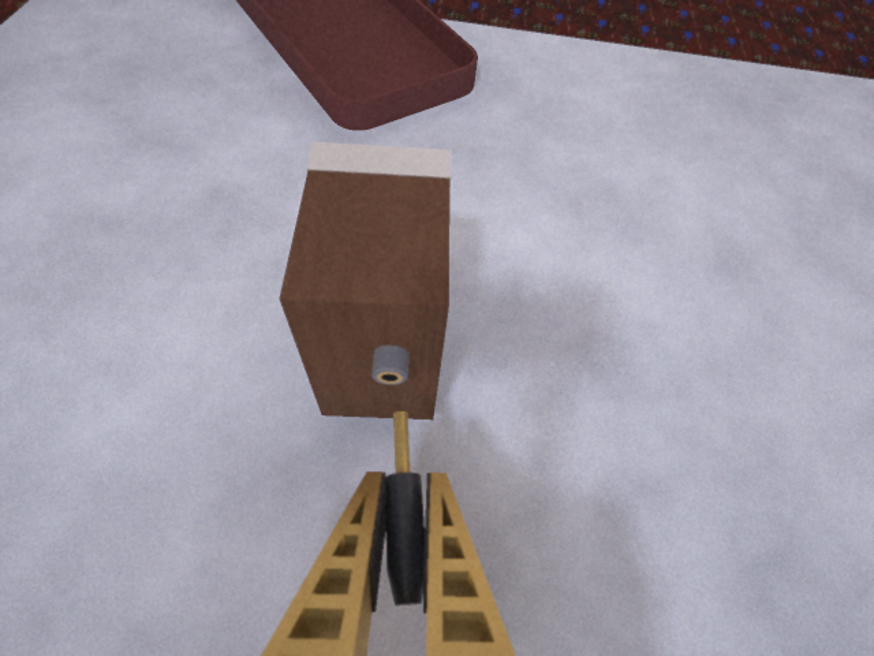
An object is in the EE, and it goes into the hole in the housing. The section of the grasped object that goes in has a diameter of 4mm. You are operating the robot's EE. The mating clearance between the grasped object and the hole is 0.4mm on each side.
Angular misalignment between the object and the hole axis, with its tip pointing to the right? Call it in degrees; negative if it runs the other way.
-5
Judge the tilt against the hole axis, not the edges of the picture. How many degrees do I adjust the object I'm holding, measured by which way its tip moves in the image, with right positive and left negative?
5°
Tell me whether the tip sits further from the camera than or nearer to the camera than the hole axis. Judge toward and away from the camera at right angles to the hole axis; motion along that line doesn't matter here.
Further
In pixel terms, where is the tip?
(400, 411)
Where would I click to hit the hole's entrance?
(389, 377)
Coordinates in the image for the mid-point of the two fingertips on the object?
(406, 494)
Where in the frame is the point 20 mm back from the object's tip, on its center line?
(403, 485)
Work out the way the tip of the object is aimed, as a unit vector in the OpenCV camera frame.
[-0.08, -0.85, 0.52]
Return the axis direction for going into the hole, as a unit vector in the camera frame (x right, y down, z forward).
[0.02, -0.85, 0.53]
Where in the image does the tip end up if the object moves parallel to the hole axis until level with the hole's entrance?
(402, 382)
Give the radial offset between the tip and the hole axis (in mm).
4.3 mm
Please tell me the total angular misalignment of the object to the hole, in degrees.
5°
